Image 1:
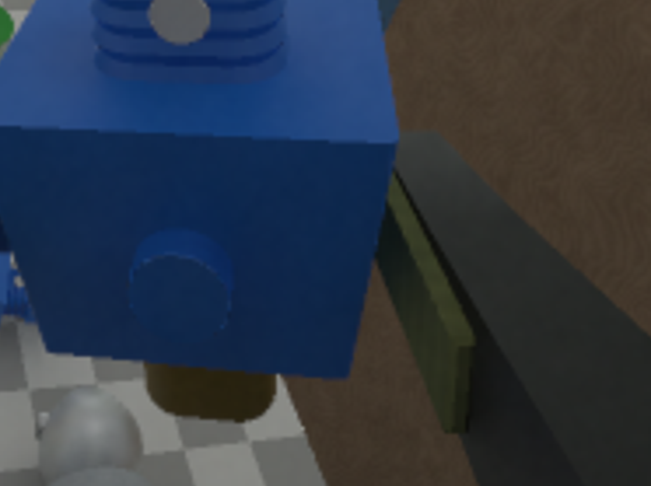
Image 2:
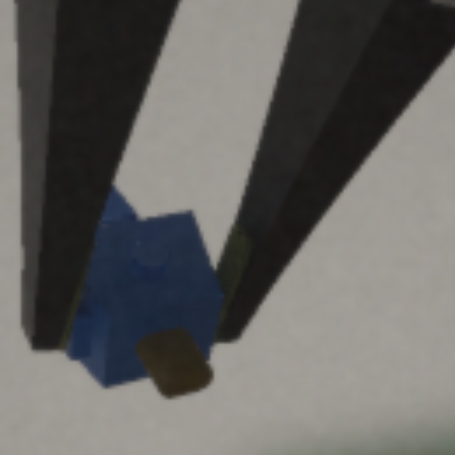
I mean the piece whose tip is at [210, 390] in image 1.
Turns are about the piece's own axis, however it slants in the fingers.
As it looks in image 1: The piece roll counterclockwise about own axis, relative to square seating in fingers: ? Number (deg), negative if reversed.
-11
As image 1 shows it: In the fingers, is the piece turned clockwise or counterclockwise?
Clockwise
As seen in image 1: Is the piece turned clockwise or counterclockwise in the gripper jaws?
Clockwise
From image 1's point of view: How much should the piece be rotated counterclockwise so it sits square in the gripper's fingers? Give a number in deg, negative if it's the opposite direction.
11
